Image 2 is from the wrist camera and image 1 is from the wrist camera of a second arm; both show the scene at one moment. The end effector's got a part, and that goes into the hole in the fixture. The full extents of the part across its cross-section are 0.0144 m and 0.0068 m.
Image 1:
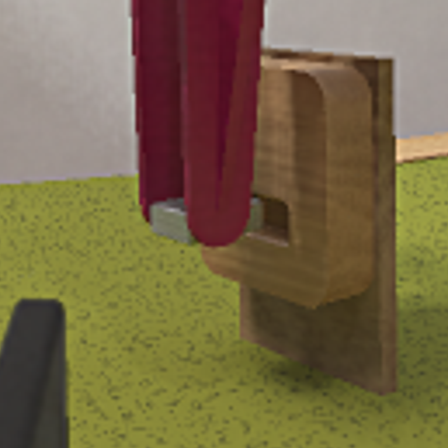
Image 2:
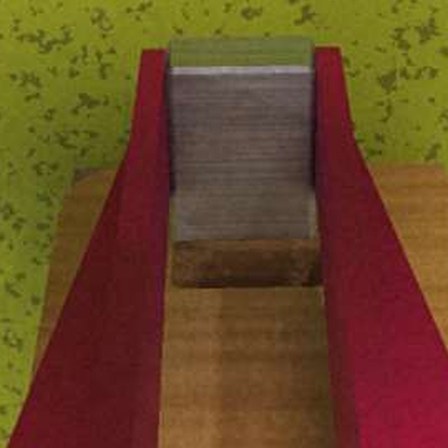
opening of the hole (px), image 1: (262, 217)
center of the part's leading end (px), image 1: (242, 209)
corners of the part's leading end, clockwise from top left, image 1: (223, 191), (261, 201), (262, 227), (223, 216)
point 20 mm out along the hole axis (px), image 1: (192, 232)
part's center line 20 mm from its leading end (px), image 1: (169, 224)
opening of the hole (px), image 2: (249, 255)
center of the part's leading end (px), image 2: (243, 223)
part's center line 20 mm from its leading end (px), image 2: (240, 51)
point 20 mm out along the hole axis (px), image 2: (247, 92)
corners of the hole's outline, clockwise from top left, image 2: (172, 231), (326, 228), (331, 281), (169, 284)
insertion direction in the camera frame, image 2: [0.01, 0.90, 0.44]
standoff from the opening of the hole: 6 mm
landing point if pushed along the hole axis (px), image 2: (244, 273)
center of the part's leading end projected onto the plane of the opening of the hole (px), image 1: (264, 204)

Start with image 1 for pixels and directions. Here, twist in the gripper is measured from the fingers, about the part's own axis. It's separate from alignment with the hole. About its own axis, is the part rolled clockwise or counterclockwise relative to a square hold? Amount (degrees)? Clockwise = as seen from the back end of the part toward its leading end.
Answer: 0 degrees

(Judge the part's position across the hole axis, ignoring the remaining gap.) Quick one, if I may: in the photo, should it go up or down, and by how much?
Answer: Down, 3 mm

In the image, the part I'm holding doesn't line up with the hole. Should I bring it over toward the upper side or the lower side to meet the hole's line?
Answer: lower

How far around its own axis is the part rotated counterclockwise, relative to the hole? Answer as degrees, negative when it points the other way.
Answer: 0

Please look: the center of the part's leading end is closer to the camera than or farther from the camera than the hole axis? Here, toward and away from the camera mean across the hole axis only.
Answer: closer
